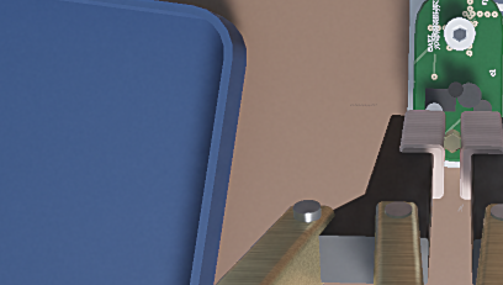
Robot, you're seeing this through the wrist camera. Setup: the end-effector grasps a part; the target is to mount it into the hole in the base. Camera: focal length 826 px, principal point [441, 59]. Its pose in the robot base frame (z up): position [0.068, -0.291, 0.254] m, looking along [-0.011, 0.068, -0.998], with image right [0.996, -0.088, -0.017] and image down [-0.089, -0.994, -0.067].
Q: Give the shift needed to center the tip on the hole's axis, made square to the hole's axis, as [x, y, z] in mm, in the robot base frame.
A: [4.5, 28.4, 0.0]
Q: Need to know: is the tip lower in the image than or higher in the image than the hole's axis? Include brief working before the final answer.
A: Tip at [452, 135], hole at [459, 33]
Gap along the axis ≈ 13.6 mm
Pushed straight in, it lands at [452, 134]
Its miss has a component of 101.3 px toward the bottom of the picture
Scale that way ≈ 3.53 px/mm
Offset = 101.3 / 3.53 = 28.7 mm
=> Lower
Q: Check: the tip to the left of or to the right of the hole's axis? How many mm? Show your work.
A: Tip at [452, 135], hole at [459, 33]
Gap along the axis ≈ 13.6 mm
Pushed straight in, it lands at [452, 134]
Its miss has a component of 6.8 px left
Scale that way ≈ 3.53 px/mm
Offset = 6.8 / 3.53 = 1.9 mm
=> 1.9 mm left
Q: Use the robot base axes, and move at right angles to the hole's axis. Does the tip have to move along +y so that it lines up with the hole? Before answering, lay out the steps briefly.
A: Move right ≈ 1.9 mm, along [1.00, -0.09, 0.00]
Move toward the bottom of the picture ≈ -28.7 mm, along [-0.09, -1.00, 0.00]
y: 1.9 × -0.09 + -28.7 × -1.0 = 28.5 mm
=> Yes
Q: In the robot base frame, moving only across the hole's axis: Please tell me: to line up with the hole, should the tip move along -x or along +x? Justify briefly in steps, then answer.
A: Move right ≈ 1.9 mm, along [1.00, -0.09, 0.00]
Move toward the bottom of the picture ≈ -28.7 mm, along [-0.09, -1.00, 0.00]
x: 1.9 × 1.0 + -28.7 × -0.09 = 4.5 mm
=> +x
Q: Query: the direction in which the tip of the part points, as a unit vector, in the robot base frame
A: [0.00, 0.00, -1.00]
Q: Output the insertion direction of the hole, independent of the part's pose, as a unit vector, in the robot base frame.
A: [0.00, 0.00, -1.00]
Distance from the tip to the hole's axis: 28.8 mm
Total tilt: 0°
